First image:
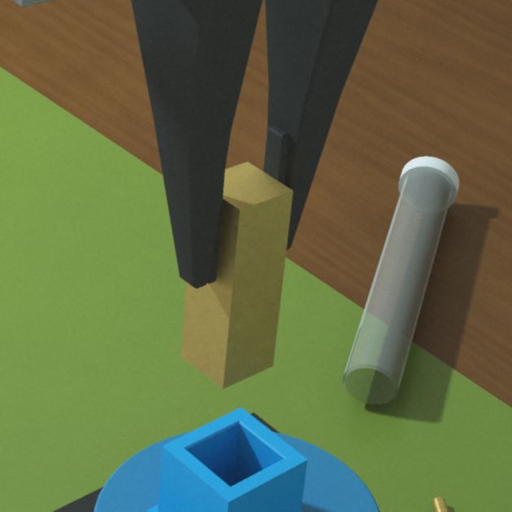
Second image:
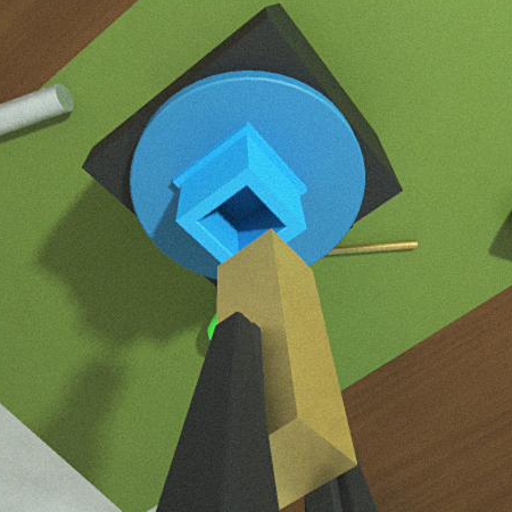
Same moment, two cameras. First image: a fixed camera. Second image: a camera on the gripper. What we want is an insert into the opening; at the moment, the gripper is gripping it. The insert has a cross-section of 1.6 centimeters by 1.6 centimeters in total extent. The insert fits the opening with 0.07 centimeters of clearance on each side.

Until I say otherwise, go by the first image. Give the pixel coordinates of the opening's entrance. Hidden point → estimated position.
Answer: (235, 452)
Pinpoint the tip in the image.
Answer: (227, 361)
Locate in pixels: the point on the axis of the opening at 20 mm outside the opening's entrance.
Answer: (241, 389)
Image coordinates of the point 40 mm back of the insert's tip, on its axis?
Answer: (240, 222)
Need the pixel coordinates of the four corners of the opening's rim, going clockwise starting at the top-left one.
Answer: (186, 448), (239, 421), (284, 457), (230, 485)
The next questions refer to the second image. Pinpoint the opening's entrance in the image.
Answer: (242, 224)
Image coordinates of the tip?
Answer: (265, 268)
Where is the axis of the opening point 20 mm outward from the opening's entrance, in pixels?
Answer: (243, 269)
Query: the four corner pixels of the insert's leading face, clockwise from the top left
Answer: (217, 266), (271, 228), (312, 269), (260, 305)
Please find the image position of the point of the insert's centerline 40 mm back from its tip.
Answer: (281, 412)
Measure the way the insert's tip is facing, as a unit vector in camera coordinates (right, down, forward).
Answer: [-0.12, -0.47, 0.88]
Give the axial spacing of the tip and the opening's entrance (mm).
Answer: 25 mm
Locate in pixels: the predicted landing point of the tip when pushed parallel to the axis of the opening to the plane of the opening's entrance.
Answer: (260, 213)
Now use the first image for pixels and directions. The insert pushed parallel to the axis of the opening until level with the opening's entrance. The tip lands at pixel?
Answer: (220, 439)
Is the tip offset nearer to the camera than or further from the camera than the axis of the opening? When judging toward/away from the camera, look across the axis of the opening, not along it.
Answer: further
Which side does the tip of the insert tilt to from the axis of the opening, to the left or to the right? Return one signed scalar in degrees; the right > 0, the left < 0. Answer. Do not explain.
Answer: 0
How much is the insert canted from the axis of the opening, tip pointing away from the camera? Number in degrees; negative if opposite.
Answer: -1
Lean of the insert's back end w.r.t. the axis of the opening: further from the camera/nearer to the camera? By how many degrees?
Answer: further, 1°
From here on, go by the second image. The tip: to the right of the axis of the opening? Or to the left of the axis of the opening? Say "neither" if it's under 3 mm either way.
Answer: right
